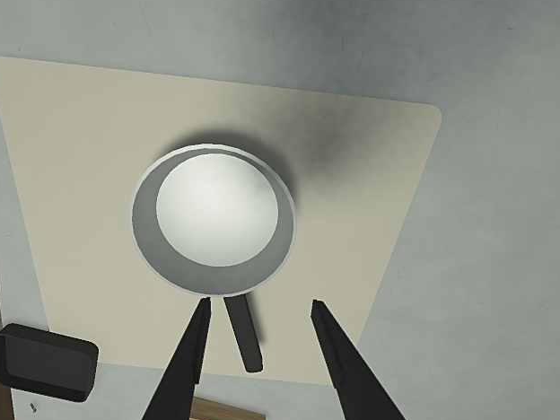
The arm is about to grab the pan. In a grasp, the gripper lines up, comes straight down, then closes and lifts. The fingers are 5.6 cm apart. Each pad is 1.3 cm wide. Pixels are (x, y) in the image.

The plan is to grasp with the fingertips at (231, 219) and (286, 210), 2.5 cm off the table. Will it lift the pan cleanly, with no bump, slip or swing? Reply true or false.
false
